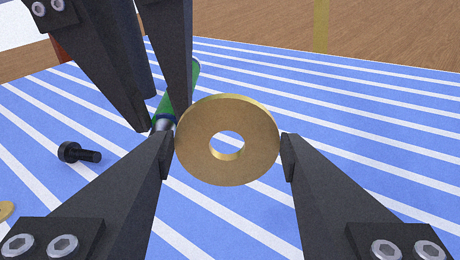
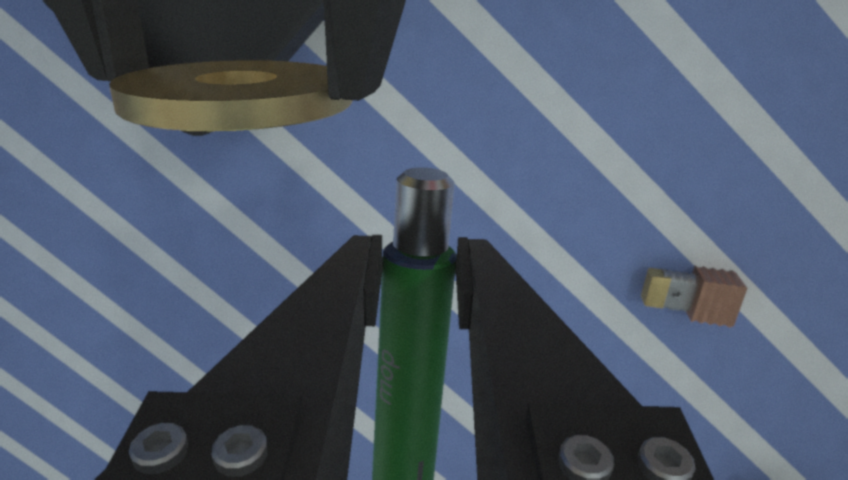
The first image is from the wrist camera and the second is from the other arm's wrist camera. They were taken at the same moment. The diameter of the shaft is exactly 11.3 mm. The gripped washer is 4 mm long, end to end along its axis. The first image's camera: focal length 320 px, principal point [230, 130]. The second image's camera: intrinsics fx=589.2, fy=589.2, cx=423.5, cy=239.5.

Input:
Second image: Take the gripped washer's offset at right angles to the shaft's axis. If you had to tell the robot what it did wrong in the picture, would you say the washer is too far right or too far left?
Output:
I'd say it's too far left.
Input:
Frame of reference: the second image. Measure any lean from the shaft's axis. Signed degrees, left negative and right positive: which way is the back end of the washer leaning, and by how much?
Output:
-3°
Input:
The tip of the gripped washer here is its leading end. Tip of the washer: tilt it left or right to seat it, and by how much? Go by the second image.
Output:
Left by 3°
